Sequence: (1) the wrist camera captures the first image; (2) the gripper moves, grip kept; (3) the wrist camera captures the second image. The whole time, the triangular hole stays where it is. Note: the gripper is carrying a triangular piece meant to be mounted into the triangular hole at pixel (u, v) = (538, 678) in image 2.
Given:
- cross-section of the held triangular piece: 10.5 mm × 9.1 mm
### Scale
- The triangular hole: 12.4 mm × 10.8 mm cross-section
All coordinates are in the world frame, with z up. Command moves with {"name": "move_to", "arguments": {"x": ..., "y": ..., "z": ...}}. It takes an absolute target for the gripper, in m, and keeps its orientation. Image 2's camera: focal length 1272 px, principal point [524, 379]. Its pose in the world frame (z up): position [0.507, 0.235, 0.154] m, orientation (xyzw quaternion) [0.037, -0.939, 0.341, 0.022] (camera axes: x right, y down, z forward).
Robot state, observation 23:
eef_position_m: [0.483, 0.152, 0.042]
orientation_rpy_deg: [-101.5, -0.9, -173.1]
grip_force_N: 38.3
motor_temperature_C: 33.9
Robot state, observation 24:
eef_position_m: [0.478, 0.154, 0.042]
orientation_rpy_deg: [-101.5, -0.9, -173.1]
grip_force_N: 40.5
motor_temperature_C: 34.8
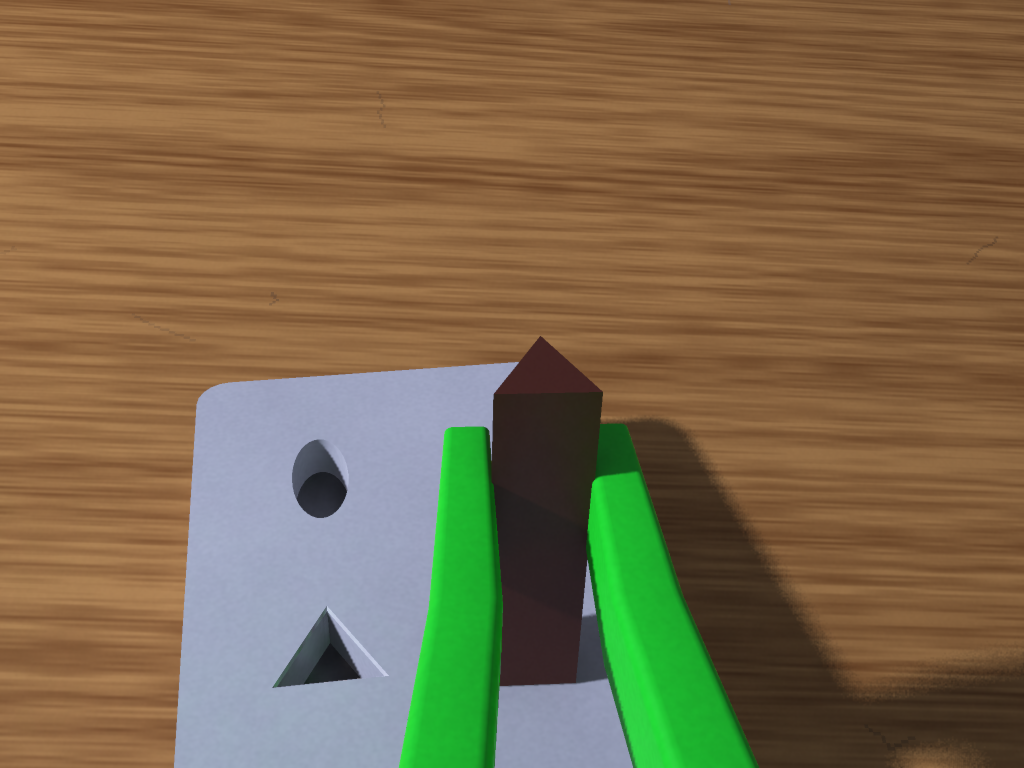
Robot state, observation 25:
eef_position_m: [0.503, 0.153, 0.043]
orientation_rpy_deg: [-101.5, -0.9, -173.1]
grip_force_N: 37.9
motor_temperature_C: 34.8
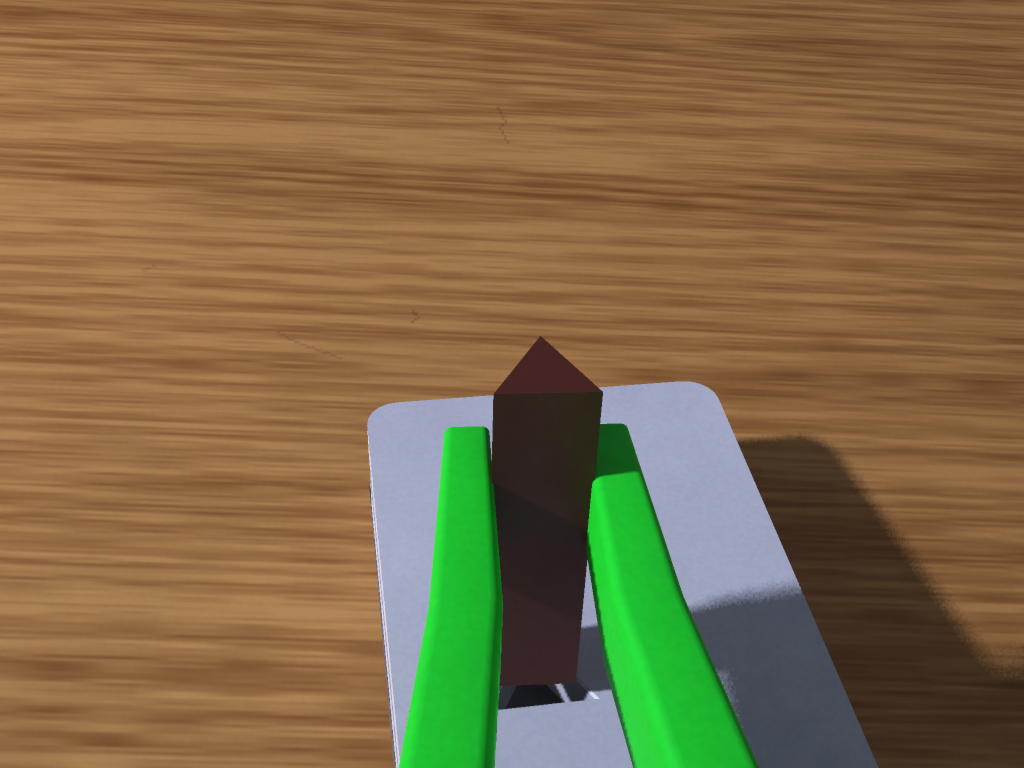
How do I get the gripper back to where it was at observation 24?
{"name": "move_to", "arguments": {"x": 0.478, "y": 0.154, "z": 0.042}}
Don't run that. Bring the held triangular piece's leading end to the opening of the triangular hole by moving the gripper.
{"name": "move_to", "arguments": {"x": 0.502, "y": 0.154, "z": 0.041}}
